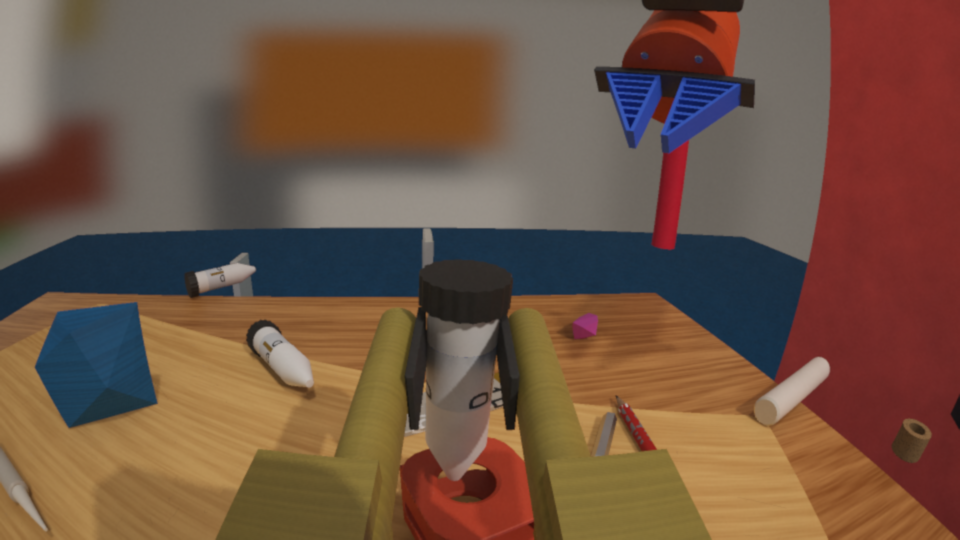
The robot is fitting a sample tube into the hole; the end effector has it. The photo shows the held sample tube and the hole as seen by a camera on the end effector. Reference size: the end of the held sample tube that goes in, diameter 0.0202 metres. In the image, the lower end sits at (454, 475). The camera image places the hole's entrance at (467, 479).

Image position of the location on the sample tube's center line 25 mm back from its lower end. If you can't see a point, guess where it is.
(457, 423)

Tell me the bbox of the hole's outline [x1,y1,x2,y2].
[436, 460, 496, 501]

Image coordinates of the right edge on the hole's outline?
(496, 480)

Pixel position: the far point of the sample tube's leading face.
(454, 470)

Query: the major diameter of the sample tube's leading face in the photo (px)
14

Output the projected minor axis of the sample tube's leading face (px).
10

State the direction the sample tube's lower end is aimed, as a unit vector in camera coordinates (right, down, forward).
[-0.07, 0.94, 0.33]

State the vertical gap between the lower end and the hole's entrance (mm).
1

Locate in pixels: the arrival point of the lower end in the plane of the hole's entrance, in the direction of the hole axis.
(454, 478)

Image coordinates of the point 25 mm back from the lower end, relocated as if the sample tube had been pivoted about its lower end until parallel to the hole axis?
(455, 421)

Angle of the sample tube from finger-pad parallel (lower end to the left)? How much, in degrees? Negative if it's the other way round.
+3

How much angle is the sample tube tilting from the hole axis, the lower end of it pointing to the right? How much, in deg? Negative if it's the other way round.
-1

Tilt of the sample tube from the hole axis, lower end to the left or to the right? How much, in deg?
1° left

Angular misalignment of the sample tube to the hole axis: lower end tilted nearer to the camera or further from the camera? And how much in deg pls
2° further

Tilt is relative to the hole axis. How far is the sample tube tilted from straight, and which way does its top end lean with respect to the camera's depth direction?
2 degrees, top end toward the camera
